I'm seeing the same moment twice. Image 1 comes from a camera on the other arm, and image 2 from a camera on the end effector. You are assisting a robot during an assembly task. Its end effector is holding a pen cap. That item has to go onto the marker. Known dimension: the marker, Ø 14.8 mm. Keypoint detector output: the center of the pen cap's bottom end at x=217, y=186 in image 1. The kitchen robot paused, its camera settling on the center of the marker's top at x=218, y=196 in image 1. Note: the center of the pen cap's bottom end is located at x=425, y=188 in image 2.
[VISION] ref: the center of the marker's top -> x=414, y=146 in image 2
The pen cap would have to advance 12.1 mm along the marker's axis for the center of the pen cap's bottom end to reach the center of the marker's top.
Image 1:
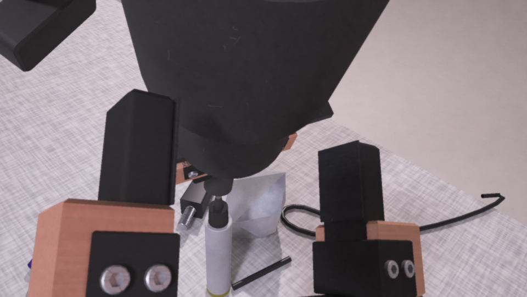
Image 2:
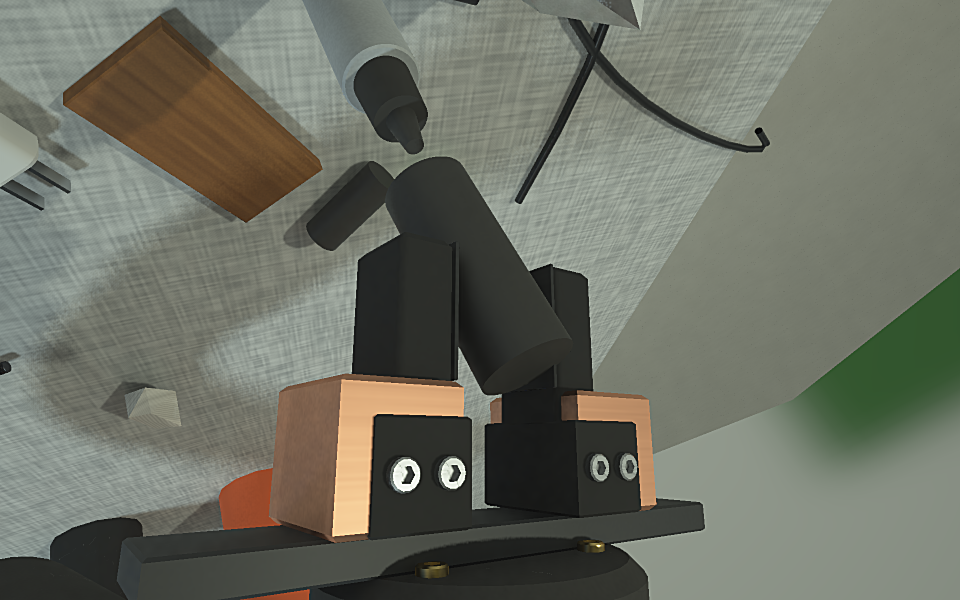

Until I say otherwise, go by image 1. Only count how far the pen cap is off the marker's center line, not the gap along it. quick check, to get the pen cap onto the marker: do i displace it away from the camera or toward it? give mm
away from the camera, 2.1 mm

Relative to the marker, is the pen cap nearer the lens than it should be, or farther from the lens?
Nearer

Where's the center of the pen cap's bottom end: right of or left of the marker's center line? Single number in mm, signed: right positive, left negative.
-0.3

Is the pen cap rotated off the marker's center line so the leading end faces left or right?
Left

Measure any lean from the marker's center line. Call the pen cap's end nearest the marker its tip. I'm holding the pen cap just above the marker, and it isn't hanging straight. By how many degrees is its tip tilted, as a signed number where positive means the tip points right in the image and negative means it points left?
-6°
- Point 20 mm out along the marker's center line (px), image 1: x=218, y=175
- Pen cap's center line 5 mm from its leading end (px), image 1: x=218, y=180
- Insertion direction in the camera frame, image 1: [-0.07, 0.77, 0.64]
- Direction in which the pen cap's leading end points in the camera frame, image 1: [-0.18, 0.77, 0.62]
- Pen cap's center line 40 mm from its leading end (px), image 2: x=512, y=339
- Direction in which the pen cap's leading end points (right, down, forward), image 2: [-0.45, -0.79, 0.43]
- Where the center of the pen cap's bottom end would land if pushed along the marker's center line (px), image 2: x=407, y=152
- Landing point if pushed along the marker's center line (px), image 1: x=217, y=198
